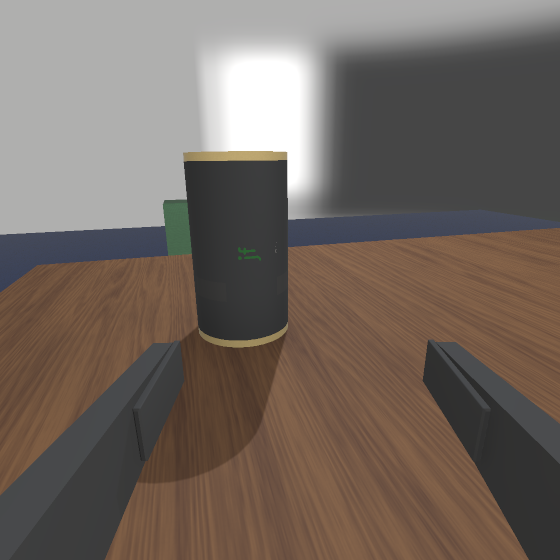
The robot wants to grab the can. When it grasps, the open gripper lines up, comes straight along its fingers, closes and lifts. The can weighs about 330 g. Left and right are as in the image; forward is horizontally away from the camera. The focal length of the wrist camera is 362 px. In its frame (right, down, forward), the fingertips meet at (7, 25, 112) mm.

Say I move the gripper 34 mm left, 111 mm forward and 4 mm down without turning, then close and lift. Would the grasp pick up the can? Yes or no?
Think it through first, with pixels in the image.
Open fingertips: (174, 271) and (298, 270)
Their height above the table: 54 mm
Way in: clear.
Between the pads: nothing. They close 3 mm short of it.
Answer: No

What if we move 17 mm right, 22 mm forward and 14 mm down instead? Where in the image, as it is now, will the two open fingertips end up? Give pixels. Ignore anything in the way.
(245, 362) and (443, 362)

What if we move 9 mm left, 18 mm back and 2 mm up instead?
(130, 389) and (417, 389)

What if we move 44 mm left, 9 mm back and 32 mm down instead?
(45, 466) and (282, 467)

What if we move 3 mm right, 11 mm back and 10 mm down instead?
(185, 412) and (444, 412)

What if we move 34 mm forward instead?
(204, 316) and (392, 315)

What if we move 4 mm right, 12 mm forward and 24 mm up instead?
(199, 275) and (432, 273)

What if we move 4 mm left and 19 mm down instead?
(174, 411) and (404, 411)
